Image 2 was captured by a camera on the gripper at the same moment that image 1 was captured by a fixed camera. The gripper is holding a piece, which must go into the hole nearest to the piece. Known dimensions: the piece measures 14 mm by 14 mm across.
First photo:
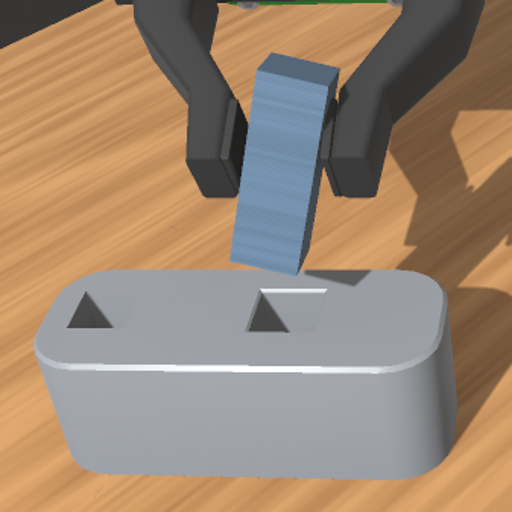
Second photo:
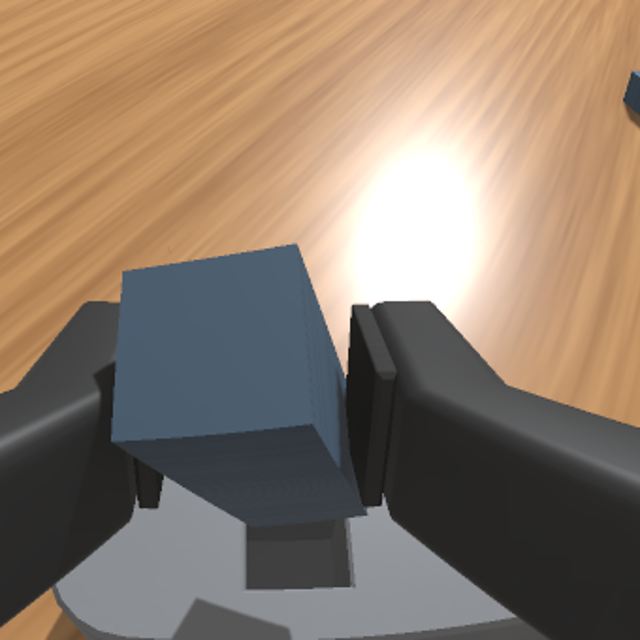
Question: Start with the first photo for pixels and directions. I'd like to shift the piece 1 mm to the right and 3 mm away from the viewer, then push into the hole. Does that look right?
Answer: No. Swing the piece's rear end 18° to the left and 9° toward the viewer, pivoting on its lower end. Then make that move, and guide it straight in.
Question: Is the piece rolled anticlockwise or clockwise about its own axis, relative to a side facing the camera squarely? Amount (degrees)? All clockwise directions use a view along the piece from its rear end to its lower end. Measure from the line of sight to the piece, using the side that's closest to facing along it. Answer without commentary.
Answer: clockwise, 8°
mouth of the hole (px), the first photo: [286, 310]
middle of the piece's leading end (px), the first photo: [270, 256]
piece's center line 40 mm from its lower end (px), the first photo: [299, 71]
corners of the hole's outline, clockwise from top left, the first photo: [261, 290], [324, 290], [312, 330], [247, 330]
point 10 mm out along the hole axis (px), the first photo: [279, 273]
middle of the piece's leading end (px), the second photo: [305, 468]
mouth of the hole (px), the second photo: [296, 541]
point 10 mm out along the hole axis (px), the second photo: [301, 514]
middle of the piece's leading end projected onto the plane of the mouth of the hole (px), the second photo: [297, 520]
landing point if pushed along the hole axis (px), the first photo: [282, 319]
